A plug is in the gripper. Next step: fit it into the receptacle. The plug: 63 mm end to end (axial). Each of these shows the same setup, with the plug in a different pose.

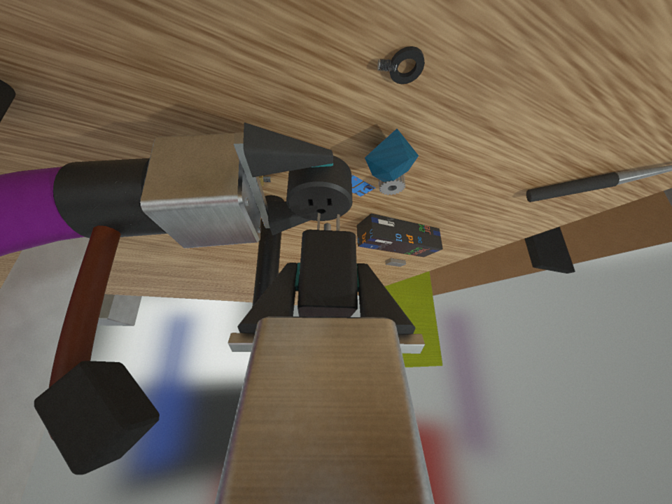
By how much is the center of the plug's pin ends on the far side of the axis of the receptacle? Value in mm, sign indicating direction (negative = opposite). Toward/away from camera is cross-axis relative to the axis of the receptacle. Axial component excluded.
-0.2
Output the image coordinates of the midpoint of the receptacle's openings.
(320, 206)

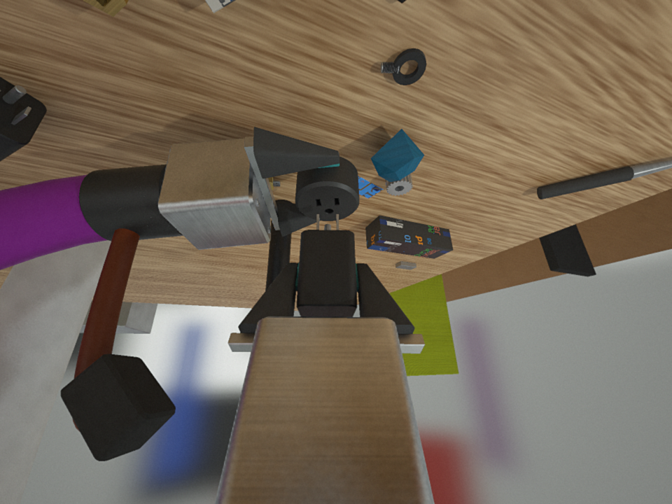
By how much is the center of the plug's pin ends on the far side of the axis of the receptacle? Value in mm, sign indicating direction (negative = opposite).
-2.7
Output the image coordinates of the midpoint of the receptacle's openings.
(328, 206)

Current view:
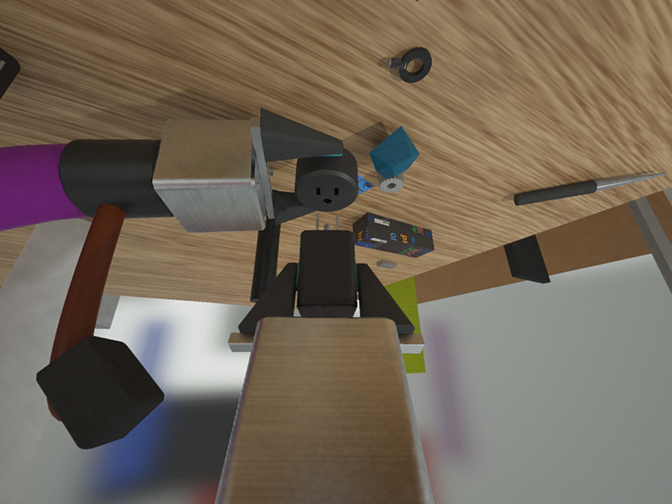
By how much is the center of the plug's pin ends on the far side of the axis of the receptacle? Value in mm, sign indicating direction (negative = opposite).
+0.2
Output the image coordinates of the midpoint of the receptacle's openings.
(327, 196)

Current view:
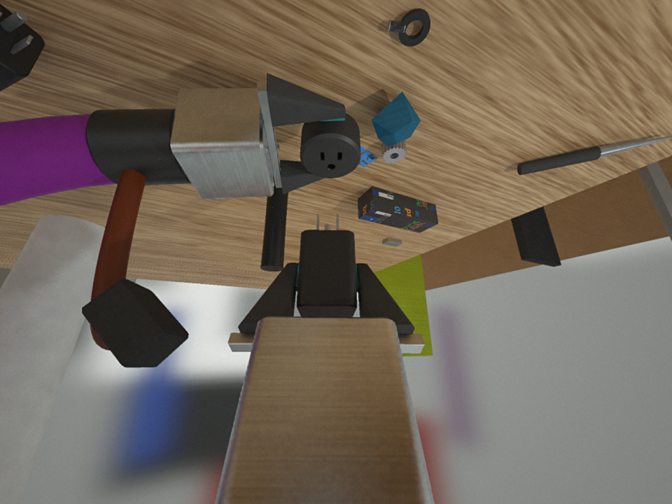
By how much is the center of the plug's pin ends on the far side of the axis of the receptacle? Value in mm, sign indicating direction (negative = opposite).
+1.2
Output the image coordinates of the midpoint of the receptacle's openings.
(331, 161)

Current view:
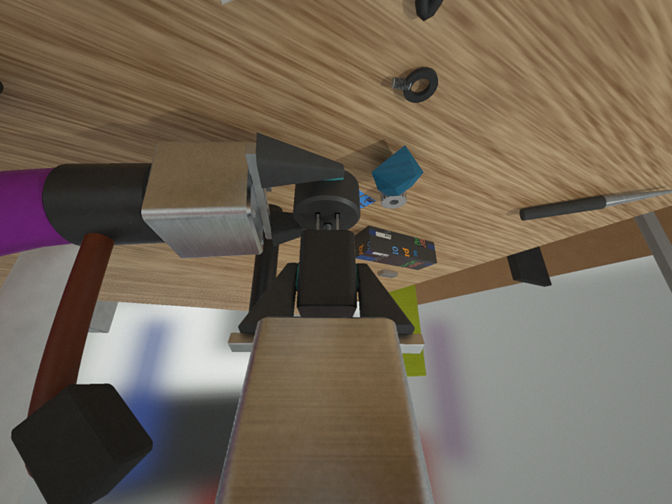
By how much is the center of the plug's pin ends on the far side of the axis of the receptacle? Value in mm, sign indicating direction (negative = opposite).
+0.1
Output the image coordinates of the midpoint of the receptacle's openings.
(327, 220)

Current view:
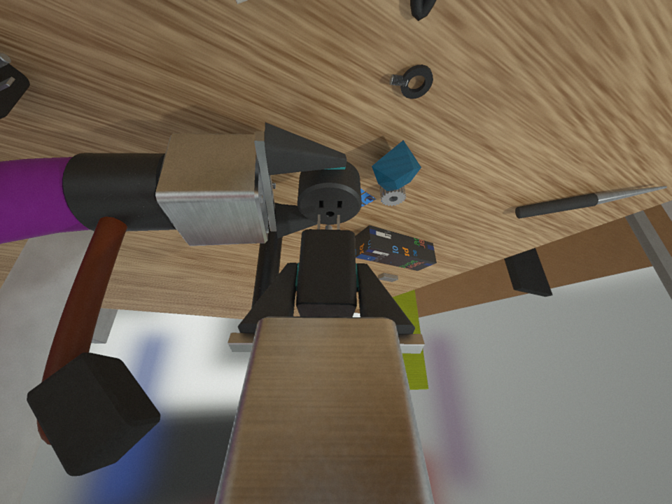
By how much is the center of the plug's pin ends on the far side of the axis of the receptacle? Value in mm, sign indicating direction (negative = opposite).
-1.8
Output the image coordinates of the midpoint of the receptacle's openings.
(330, 209)

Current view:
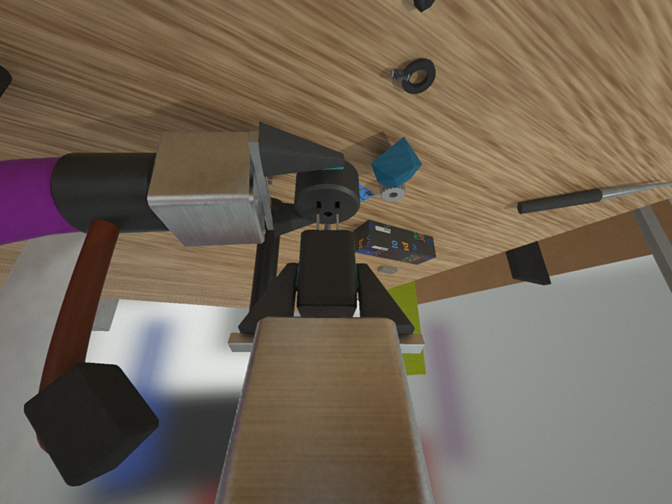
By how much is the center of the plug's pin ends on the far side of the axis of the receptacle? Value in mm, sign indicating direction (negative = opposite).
0.0
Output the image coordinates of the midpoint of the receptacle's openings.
(327, 209)

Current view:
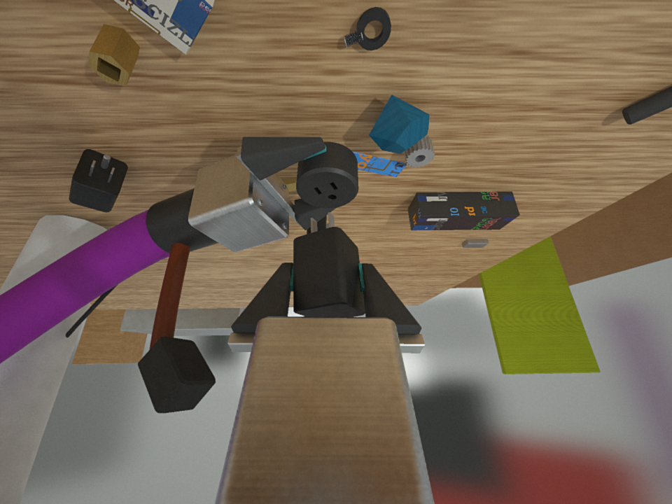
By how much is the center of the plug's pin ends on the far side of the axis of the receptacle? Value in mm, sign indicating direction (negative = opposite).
-2.7
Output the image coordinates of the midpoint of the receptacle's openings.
(328, 192)
